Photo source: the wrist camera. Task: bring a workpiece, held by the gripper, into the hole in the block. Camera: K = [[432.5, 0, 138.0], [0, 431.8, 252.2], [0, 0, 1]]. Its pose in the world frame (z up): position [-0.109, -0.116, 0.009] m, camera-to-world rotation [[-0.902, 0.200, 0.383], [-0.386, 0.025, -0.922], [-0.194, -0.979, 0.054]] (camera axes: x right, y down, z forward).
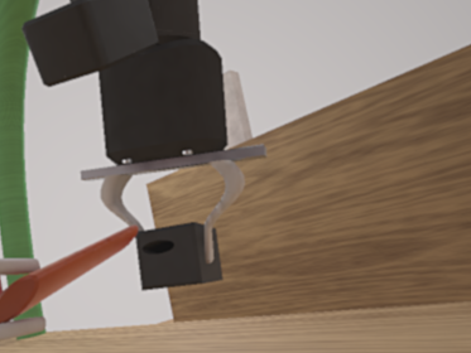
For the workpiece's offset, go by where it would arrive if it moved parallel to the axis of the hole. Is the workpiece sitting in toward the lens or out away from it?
in
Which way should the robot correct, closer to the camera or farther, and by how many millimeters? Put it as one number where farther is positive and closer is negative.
+7 mm
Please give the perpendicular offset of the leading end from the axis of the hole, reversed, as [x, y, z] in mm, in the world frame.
[6.8, 0.0, 0.2]
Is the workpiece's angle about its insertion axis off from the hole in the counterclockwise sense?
Yes.
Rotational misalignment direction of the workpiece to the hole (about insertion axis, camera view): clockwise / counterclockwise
counterclockwise
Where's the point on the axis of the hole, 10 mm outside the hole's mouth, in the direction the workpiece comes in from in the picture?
x=151, y=246
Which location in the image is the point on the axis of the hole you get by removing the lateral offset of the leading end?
x=108, y=243
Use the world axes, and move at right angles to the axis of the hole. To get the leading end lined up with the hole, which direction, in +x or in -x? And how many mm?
+x, 7 mm
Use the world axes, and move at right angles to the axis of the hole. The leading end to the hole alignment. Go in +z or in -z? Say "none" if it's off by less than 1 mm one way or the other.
none
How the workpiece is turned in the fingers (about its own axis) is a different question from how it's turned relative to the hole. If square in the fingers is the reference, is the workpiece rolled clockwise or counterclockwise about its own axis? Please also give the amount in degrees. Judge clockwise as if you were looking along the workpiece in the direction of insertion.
Counterclockwise, 32°
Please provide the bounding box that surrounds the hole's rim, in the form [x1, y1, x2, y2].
[142, 239, 174, 254]
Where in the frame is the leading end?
x=122, y=239
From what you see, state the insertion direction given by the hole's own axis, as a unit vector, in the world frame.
[0.00, -1.00, -0.04]
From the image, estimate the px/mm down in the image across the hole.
1.8
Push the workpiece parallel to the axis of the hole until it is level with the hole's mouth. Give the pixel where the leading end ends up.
x=169, y=244
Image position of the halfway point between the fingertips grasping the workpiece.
x=33, y=295
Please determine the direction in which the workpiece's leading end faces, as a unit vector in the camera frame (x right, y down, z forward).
[0.25, -0.19, 0.95]
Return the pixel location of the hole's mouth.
x=157, y=247
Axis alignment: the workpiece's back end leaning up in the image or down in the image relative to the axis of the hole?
Down
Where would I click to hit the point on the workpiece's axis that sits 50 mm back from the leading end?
x=75, y=266
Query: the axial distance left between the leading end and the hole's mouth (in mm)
59 mm
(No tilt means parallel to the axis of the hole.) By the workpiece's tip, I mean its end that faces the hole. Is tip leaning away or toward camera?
away
